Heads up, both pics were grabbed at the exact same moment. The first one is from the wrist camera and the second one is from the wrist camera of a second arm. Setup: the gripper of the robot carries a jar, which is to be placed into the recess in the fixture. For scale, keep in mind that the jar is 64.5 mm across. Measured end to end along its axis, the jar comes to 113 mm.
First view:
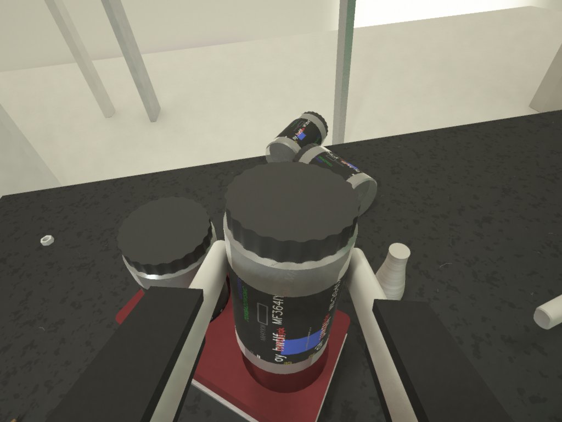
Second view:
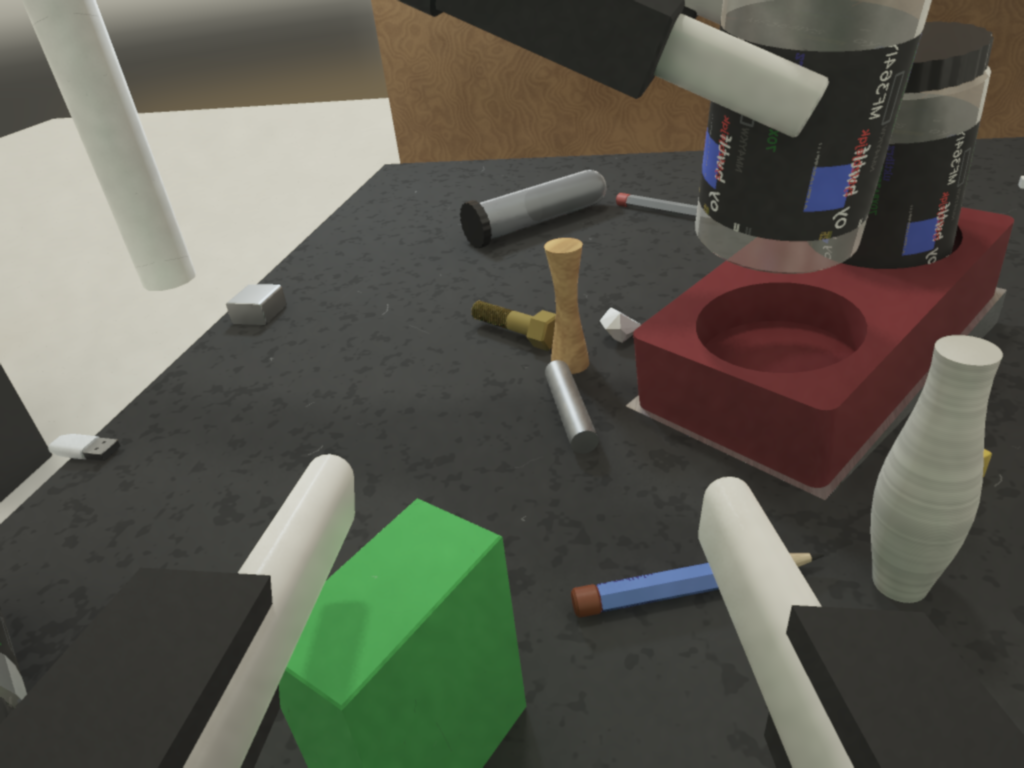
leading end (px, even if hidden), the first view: (282, 326)
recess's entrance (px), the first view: (284, 342)
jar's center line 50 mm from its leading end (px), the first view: (285, 281)
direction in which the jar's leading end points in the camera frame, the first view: [-0.04, 0.78, 0.63]
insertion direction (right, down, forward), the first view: [-0.02, 0.69, 0.72]
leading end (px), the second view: (774, 234)
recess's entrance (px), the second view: (778, 323)
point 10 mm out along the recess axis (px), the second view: (779, 304)
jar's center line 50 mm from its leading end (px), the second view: (799, 113)
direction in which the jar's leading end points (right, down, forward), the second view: [0.05, 0.76, 0.65]
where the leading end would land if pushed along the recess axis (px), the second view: (770, 319)
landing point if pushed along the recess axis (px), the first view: (280, 347)
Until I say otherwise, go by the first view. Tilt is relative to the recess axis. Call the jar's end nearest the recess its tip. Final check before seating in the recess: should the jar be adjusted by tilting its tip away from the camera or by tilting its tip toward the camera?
It should be adjusted by tilting its tip 8° away from the camera.
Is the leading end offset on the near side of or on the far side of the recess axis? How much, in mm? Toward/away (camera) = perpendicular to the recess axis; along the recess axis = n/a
near side, 4.0 mm
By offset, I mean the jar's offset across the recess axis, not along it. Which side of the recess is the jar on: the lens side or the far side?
the lens side
